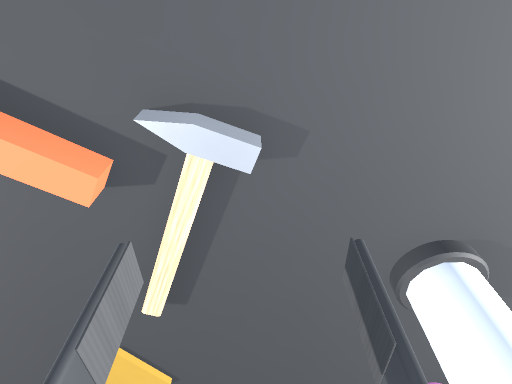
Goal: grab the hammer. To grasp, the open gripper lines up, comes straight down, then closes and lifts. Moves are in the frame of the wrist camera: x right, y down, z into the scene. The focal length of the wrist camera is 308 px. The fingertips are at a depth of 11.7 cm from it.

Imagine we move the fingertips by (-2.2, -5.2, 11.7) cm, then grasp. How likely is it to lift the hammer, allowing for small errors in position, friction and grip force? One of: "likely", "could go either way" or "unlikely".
likely

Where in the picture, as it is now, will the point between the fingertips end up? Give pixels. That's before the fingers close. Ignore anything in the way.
(219, 157)

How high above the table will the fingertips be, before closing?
1.5 cm
